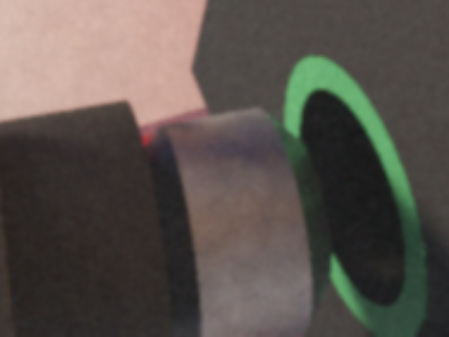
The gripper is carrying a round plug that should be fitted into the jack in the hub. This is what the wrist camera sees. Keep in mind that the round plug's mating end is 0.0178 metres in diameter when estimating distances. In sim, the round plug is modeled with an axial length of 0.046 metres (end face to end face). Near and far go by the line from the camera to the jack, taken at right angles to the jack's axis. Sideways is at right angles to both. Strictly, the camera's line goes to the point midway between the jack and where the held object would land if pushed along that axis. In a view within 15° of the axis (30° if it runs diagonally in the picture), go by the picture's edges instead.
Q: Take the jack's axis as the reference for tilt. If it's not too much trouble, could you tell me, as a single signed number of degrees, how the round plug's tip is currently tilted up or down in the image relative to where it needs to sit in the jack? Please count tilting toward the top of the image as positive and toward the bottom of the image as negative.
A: -7°
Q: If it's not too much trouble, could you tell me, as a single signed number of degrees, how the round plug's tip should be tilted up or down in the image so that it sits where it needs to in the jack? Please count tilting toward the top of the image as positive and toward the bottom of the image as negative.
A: +7°
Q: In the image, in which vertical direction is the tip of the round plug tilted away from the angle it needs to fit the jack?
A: Down
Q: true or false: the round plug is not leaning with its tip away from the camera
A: true
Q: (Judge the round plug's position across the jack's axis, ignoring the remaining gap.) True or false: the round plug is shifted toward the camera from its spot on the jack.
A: False
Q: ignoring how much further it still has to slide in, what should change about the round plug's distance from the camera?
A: make it closer
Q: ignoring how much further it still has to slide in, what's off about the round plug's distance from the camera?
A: it's too far
